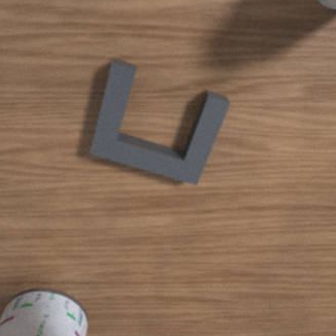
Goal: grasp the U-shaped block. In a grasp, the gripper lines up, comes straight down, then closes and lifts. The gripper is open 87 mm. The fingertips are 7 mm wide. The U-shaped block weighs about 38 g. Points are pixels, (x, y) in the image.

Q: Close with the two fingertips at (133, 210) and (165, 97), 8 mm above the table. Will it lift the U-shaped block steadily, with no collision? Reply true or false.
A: true
